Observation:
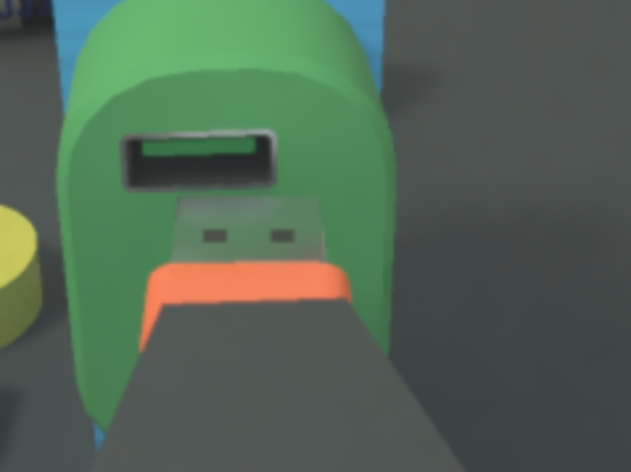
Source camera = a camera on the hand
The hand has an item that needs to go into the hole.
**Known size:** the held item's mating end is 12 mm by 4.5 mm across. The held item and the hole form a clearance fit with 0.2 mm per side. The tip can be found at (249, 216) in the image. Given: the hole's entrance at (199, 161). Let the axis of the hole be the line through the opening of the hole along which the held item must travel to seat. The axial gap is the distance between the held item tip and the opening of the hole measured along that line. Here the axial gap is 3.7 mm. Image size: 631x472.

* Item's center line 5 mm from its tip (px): (249, 253)
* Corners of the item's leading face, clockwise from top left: (176, 194), (321, 194), (320, 238), (179, 239)
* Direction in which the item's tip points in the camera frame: [0.04, -0.41, 0.91]
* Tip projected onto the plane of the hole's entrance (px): (247, 191)
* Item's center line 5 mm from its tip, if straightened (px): (252, 253)

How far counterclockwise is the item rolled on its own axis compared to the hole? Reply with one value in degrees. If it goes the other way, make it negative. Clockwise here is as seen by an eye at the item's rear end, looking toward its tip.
0

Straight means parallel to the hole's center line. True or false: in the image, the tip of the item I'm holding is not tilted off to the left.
True

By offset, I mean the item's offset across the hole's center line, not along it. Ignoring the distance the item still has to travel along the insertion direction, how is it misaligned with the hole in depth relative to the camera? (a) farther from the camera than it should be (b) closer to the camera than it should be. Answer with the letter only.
a

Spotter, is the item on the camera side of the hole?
No

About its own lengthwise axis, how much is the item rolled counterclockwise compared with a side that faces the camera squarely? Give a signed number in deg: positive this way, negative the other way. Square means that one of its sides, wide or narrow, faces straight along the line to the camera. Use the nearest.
+1
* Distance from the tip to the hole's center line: 5 mm
